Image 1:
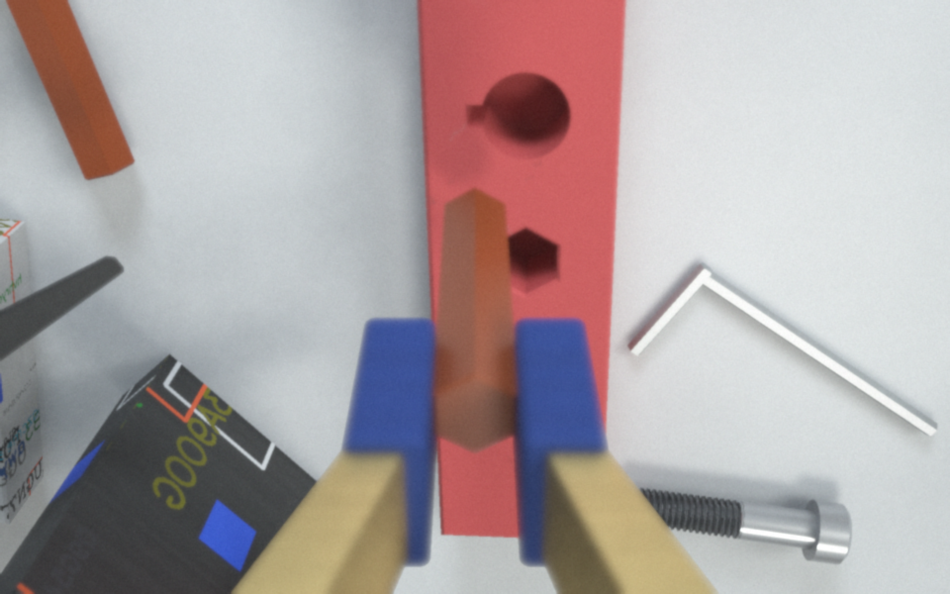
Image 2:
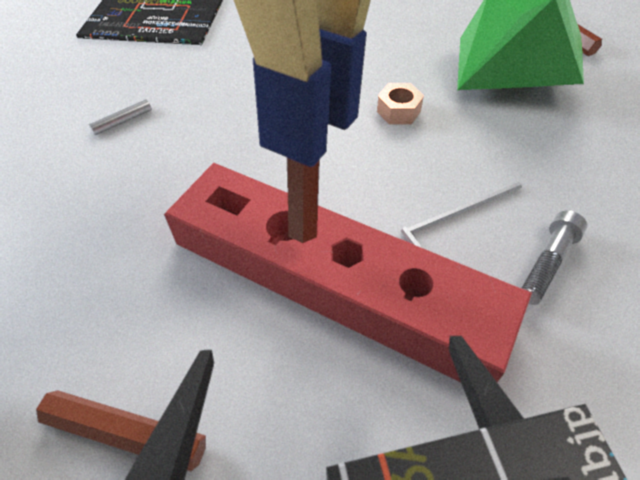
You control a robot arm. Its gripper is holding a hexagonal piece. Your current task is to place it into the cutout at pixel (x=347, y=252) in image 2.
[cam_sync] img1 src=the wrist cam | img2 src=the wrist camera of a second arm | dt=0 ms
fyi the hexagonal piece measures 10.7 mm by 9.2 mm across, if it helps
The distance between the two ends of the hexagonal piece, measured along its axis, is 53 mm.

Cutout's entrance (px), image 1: (525, 262)
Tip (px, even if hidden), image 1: (475, 218)
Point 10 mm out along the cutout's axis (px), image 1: (522, 290)
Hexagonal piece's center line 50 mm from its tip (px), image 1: (475, 400)
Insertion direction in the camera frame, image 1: [0.08, -0.47, 0.88]
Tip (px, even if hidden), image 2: (303, 232)
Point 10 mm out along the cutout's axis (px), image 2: (348, 235)
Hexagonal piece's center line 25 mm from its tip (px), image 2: (303, 174)
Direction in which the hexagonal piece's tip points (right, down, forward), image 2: [-0.03, 0.65, 0.76]
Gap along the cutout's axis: 0.0119 m
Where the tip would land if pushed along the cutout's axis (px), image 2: (304, 252)
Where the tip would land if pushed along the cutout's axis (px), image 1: (480, 189)

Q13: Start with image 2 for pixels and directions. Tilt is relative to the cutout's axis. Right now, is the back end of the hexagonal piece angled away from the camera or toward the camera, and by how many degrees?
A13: Away from the camera, 3.9 degrees

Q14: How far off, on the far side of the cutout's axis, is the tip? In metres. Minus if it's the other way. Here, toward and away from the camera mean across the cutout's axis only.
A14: 0.0000

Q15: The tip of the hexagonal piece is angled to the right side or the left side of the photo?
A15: It is angled to the left side.

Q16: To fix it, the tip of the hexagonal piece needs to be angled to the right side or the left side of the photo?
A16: It needs to be angled to the right side.

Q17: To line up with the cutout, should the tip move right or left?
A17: Right
